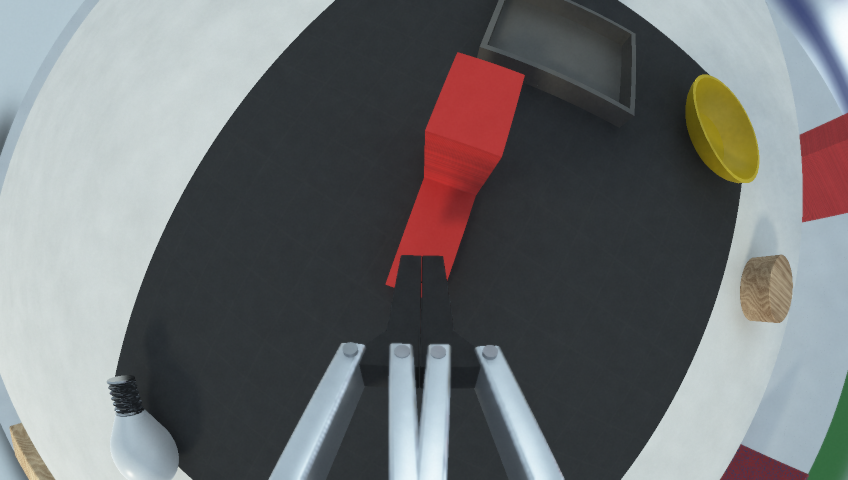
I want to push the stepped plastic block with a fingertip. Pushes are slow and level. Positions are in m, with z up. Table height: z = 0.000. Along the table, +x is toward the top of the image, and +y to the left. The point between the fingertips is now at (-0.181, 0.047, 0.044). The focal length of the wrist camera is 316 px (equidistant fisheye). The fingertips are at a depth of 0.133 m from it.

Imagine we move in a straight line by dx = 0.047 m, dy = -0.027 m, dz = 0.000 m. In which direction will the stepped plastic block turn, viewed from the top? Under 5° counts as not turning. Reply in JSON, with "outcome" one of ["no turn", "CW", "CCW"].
{"outcome": "CCW"}

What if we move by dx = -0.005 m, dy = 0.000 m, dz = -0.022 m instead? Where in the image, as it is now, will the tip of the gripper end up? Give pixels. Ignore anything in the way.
(421, 279)
